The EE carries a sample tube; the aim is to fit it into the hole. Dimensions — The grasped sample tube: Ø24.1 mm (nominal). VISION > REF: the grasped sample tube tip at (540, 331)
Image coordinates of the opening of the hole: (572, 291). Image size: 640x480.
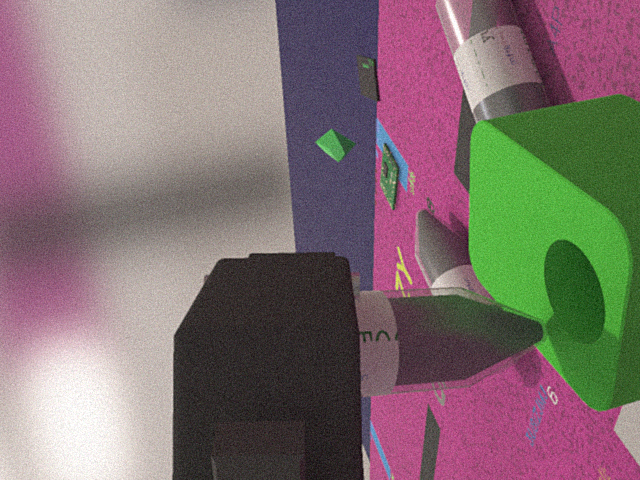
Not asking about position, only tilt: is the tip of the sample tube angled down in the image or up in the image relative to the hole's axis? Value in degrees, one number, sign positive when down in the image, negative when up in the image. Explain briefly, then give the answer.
Tip at (540, 331)
30 mm back along its center line: (428, 338)
If it were straight, that would be at (428, 360)
The difference has a component of 21.3 px up in the image
At about 4.26 px/mm, that's 21.3 / 4.26 = 5.0 mm
Its back end leans asin(5.0 / 30) = 10° that way, so its tip points down in the image
Answer: +10

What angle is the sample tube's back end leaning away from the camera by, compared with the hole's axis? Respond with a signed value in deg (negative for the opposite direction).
-6

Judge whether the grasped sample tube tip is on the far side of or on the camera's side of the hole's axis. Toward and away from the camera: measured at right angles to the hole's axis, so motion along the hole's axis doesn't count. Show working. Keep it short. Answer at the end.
Tip at (540, 331), hole at (572, 291)
Gap along the axis ≈ 2.4 mm
Pushed straight in, it lands at (549, 328)
Its miss has a component of 33.1 px away from the camera
Scale that way ≈ 1.99 px/mm
Offset = 33.1 / 1.99 = 16.6 mm
Answer: Far side

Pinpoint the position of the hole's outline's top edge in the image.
(556, 240)

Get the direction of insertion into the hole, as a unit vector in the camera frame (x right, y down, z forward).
[0.96, -0.21, 0.20]

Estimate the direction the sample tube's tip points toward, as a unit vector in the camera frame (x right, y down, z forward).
[0.96, -0.03, 0.26]

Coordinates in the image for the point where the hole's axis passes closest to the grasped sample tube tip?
(563, 294)
